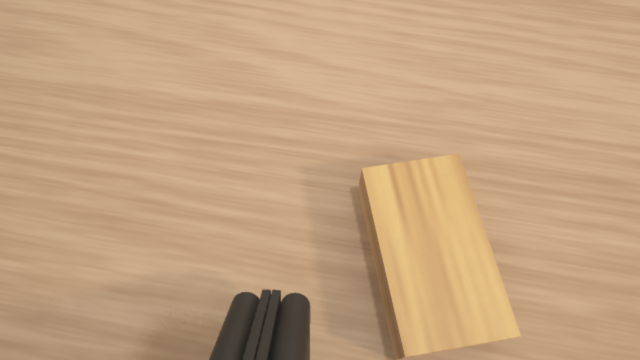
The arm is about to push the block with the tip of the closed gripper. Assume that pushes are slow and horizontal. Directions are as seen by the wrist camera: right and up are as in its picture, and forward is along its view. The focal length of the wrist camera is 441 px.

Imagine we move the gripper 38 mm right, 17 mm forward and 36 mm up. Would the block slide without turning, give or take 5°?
No.

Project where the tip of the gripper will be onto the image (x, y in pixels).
(437, 163)
